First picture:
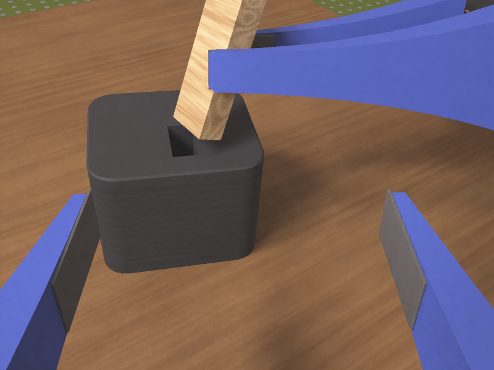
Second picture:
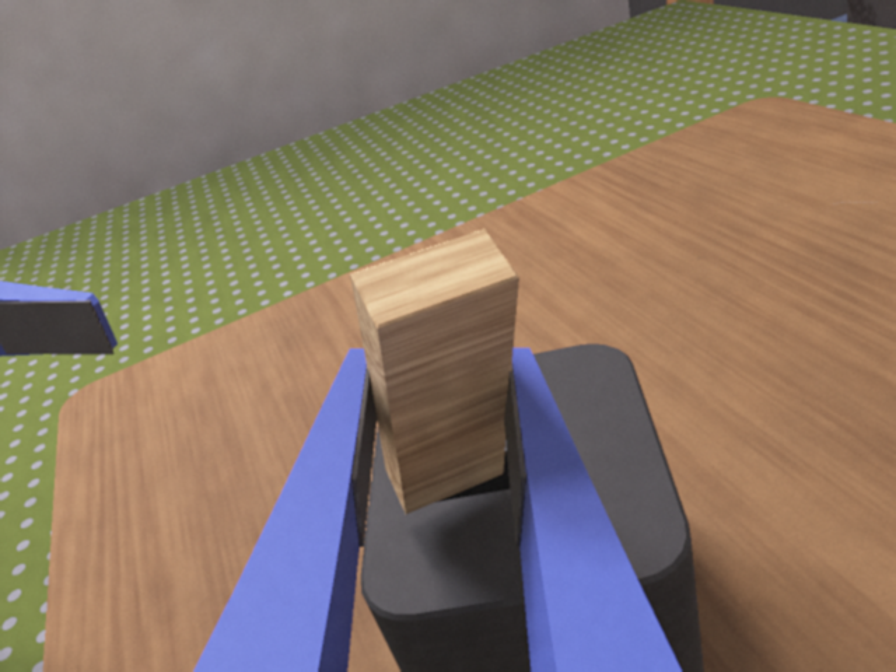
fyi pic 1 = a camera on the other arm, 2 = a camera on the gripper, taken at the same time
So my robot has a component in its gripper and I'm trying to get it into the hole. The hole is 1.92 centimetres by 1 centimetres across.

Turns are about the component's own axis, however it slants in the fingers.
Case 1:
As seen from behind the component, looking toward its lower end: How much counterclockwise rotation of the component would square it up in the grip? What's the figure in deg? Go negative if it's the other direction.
-24
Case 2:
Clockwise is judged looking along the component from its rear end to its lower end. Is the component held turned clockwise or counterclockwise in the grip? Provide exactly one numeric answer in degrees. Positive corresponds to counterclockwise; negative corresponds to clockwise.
24
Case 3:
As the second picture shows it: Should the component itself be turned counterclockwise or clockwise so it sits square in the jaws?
Clockwise
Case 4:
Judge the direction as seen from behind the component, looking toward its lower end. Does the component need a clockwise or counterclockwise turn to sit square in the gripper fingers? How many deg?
Clockwise, 24°
